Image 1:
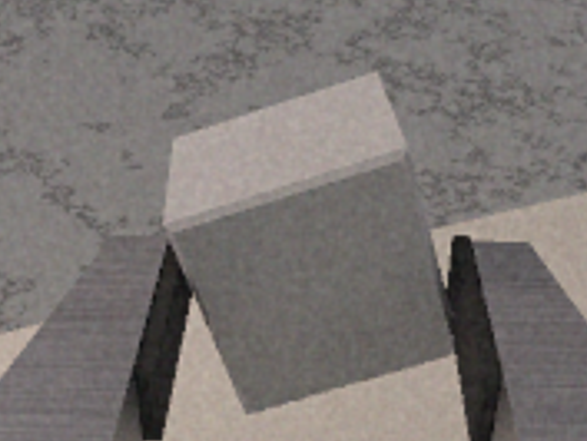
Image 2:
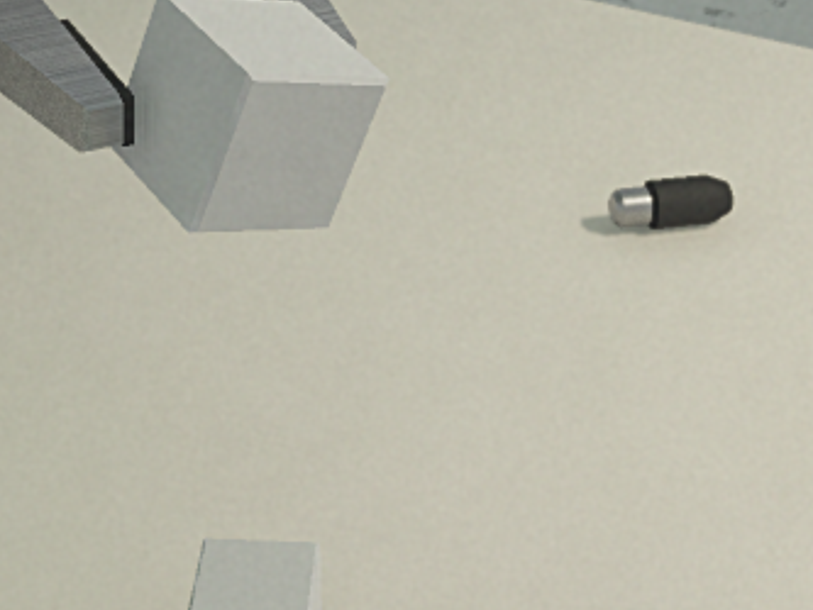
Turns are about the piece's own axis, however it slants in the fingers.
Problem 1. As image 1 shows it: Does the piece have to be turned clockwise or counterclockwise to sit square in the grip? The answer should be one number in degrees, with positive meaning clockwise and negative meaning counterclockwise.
+17.8
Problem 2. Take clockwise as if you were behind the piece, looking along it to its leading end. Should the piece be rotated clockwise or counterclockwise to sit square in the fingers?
Clockwise
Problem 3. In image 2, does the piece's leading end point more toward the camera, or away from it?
Toward
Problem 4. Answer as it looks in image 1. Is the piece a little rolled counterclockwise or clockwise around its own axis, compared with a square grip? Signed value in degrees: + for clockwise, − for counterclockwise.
-17.8
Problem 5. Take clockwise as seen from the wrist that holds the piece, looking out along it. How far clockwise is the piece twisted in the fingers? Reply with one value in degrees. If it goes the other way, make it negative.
-17.8
